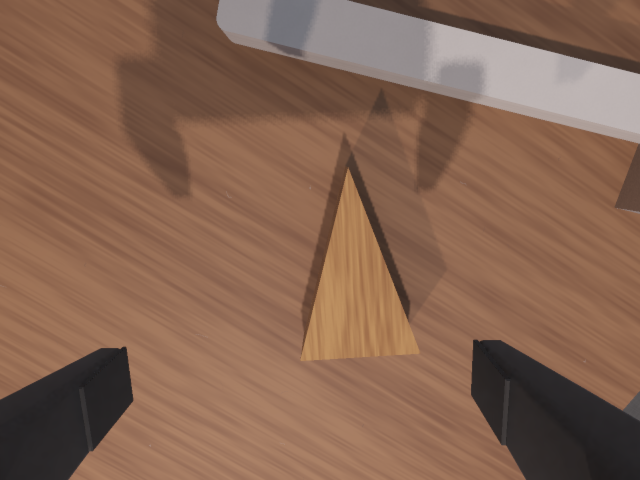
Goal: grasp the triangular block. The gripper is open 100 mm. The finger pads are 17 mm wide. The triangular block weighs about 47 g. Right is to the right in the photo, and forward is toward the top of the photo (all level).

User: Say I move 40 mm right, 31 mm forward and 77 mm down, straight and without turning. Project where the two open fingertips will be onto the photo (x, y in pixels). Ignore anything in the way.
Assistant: [288, 227] and [505, 221]

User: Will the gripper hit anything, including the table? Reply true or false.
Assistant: false

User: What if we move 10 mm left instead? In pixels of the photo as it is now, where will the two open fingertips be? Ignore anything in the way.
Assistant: [98, 373] and [437, 366]

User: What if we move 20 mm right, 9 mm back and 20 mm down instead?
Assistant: [217, 367] and [509, 361]
